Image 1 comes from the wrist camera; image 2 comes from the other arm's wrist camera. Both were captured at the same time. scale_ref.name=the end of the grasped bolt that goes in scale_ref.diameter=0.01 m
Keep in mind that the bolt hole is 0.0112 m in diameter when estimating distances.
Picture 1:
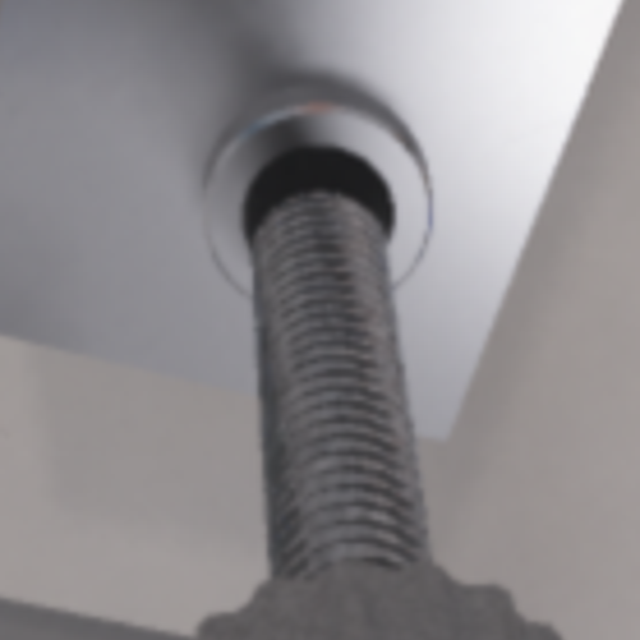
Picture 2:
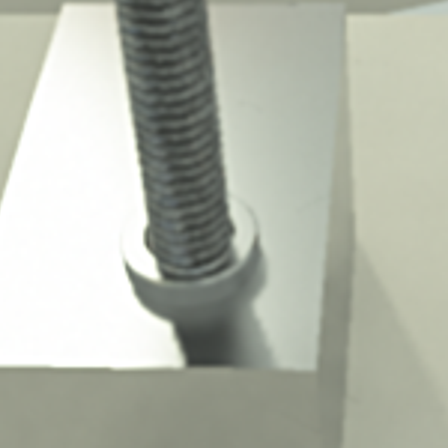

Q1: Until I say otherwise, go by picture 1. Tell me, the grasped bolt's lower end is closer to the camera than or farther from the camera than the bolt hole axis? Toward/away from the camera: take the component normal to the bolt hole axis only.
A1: farther
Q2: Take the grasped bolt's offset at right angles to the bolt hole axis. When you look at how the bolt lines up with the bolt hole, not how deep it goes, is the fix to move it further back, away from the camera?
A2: No
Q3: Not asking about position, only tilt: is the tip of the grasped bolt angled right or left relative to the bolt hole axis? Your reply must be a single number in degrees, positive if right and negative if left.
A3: 0.0
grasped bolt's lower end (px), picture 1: (318, 251)
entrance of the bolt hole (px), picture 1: (318, 217)
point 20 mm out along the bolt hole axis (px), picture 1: (333, 360)
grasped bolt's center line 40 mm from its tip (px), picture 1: (351, 574)
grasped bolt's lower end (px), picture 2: (191, 247)
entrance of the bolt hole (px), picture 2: (188, 233)
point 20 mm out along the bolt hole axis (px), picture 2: (171, 104)
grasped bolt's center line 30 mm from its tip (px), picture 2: (166, 46)
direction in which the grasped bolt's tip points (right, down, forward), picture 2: [0.07, 0.79, 0.61]
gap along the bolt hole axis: 0.2 mm
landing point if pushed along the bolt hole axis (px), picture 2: (192, 248)
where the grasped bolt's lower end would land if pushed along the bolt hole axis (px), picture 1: (318, 250)
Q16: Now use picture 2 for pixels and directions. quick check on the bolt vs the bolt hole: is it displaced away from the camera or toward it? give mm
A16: toward the camera, 2.6 mm
